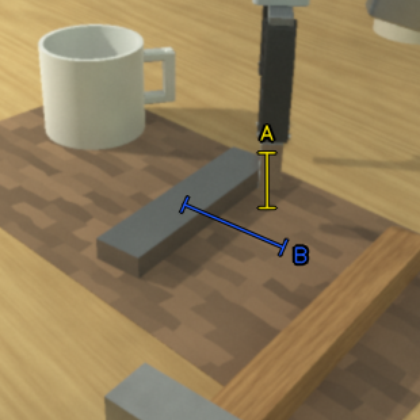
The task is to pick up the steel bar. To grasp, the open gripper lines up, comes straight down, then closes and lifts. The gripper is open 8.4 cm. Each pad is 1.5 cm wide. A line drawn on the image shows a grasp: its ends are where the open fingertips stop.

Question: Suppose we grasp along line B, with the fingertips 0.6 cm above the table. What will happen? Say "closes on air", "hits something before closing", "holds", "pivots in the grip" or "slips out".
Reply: hits something before closing
